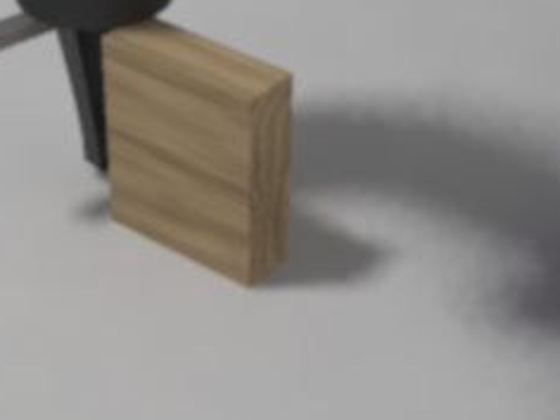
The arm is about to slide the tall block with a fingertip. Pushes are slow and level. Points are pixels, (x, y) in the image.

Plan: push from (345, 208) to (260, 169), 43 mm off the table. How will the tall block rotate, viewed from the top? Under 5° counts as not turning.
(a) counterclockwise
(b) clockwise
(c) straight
c
